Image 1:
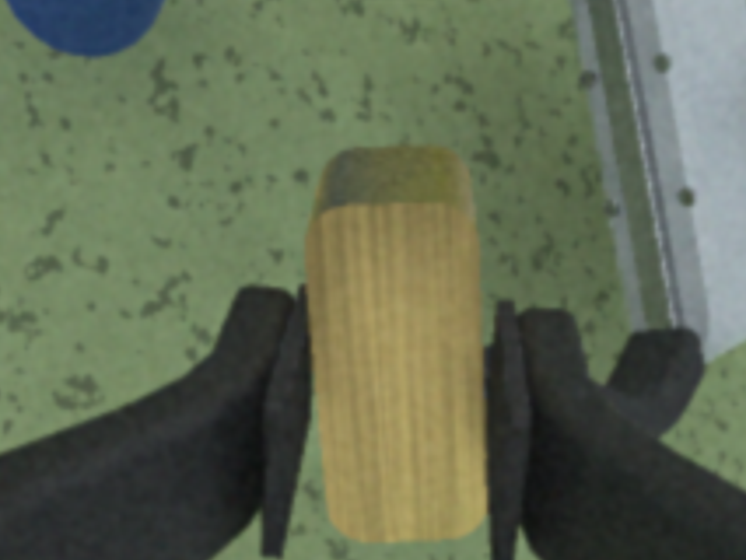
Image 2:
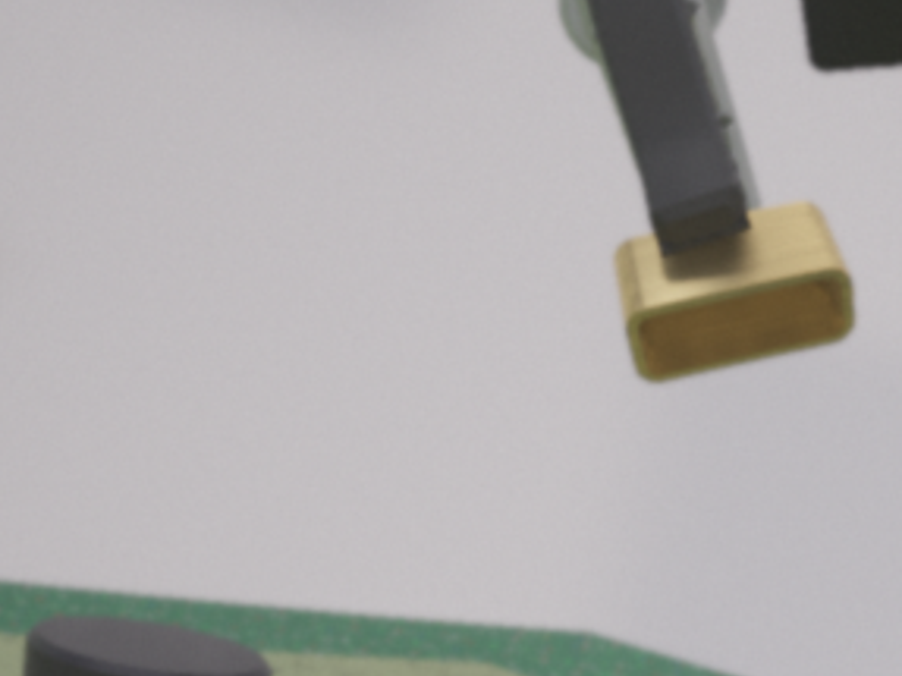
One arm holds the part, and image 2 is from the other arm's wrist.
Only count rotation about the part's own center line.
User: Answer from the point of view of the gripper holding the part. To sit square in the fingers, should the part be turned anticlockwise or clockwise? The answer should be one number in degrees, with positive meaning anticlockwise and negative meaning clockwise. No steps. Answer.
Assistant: -6.9

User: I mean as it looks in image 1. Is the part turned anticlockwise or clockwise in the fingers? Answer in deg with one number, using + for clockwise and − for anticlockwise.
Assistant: -6.9

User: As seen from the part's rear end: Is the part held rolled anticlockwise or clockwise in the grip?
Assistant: anticlockwise
